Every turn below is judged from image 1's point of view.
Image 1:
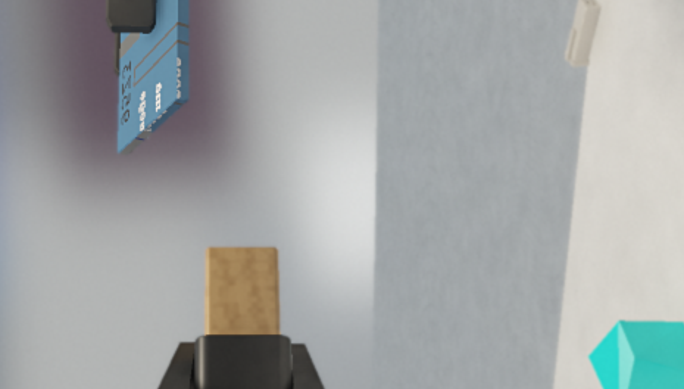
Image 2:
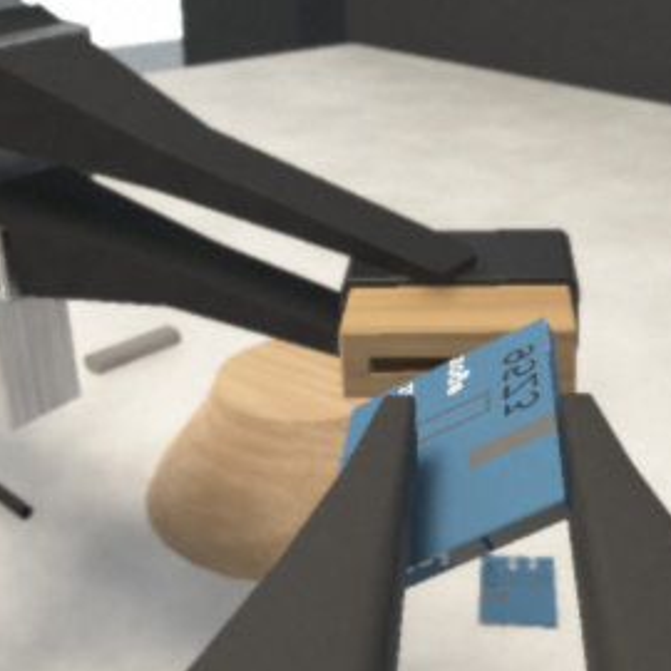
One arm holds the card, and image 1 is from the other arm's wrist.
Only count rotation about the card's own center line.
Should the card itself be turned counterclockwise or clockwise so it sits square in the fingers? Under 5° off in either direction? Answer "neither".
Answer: counterclockwise
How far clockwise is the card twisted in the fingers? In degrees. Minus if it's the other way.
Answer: 27.7
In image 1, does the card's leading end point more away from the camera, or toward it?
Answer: toward
